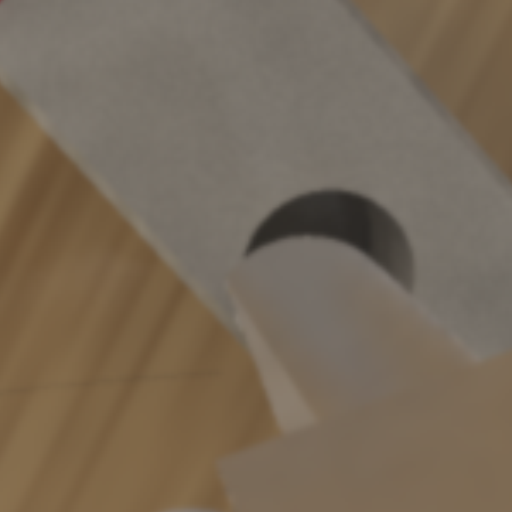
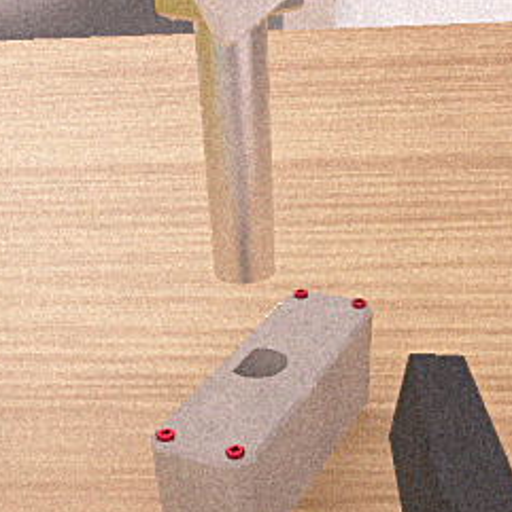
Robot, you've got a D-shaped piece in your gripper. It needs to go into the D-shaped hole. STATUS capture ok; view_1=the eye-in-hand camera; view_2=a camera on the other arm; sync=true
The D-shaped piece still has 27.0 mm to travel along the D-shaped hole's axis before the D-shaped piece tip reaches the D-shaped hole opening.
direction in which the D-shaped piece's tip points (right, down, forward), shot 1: [-0.01, -0.19, 0.98]
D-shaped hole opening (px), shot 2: [258, 362]
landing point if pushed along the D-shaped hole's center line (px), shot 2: [249, 352]
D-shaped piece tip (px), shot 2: [244, 270]
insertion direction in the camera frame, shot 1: [-0.01, -0.19, 0.98]
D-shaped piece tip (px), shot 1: [304, 333]
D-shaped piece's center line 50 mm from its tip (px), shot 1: [429, 497]
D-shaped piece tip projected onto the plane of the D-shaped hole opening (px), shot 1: [262, 277]

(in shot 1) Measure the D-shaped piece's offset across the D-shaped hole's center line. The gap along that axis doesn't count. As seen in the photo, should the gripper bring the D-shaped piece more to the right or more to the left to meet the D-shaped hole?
It should bring it more to the right.

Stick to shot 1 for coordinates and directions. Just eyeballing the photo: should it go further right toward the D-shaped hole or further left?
It should go further right.
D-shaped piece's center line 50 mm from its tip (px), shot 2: [233, 81]
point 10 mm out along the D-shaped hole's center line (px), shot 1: [345, 294]
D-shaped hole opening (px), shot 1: [328, 275]

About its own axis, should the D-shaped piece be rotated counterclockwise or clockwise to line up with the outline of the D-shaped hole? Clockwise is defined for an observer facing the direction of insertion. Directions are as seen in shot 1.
counterclockwise

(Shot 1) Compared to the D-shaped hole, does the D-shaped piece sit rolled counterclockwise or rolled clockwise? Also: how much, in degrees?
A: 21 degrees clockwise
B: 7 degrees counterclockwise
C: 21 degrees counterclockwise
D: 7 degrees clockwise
A

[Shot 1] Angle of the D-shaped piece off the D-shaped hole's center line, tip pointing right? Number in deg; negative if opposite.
0
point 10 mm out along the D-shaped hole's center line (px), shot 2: [256, 333]
